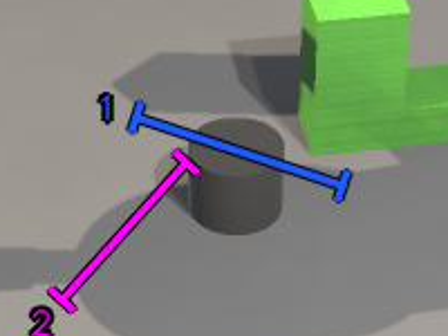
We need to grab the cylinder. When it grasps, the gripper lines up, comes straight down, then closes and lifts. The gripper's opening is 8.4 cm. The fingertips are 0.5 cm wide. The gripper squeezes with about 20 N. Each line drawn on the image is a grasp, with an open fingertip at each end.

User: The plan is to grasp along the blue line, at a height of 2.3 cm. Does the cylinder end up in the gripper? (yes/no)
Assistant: yes
